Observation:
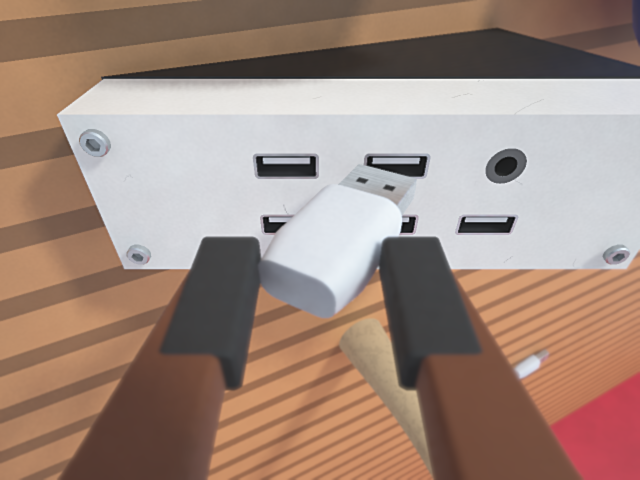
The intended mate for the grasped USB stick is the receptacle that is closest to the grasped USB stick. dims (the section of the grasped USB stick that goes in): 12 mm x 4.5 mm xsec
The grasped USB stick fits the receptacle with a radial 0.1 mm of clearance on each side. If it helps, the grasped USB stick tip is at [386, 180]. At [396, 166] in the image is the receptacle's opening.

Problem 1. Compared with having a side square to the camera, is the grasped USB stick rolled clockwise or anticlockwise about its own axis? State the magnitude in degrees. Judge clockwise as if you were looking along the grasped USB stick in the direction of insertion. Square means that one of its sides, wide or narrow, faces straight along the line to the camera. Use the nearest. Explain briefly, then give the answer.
Across its tip, its midline runs from [357, 173] to [415, 188]
Square to the camera, that would run from [362, 161] to [409, 200]
So it's rolled about 29° anticlockwise
=> Anticlockwise, 29°
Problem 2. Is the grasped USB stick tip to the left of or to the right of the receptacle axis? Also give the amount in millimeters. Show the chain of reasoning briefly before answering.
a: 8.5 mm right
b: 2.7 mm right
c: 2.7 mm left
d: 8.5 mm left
Tip at [386, 180], receptacle at [396, 166]
Gap along the axis ≈ 6.3 mm
Pushed straight in, it lands at [382, 165]
Its miss has a component of 13.2 px to the left
Scale that way ≈ 4.97 px/mm
Offset = 13.2 / 4.97 = 2.7 mm
=> c
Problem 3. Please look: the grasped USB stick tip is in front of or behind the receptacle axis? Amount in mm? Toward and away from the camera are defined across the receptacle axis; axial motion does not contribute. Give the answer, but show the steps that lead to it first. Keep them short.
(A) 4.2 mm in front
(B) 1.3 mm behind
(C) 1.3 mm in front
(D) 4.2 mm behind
Tip at [386, 180], receptacle at [396, 166]
Gap along the axis ≈ 6.3 mm
Pushed straight in, it lands at [382, 165]
Its miss has a component of 5.5 px toward the viewer
Scale that way ≈ 4.23 px/mm
Offset = 5.5 / 4.23 = 1.3 mm
=> C
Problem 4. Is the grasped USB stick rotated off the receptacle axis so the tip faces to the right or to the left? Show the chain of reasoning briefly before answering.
Tip at [386, 180]
30 mm back along its center line: [307, 275]
If it were straight, that would be at [414, 296]
The difference has a component of 97.6 px to the left
At about 7.16 px/mm, that's 97.6 / 7.16 = 13.6 mm
Its tail end leans asin(13.6 / 30) = 27° that way, so its tip points to the right
=> Right
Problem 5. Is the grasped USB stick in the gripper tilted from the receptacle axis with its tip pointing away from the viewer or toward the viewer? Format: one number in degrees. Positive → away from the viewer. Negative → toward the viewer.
11
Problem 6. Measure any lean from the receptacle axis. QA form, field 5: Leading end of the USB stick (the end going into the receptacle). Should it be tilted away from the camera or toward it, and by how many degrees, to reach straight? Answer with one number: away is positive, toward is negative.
-11°
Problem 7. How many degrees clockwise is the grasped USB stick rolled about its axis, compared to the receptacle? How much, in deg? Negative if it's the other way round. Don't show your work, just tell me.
0
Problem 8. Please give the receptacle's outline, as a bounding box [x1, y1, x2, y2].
[365, 155, 427, 176]
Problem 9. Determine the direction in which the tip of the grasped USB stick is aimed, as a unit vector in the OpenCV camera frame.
[0.49, -0.55, 0.68]
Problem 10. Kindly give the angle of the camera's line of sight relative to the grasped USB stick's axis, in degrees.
35°
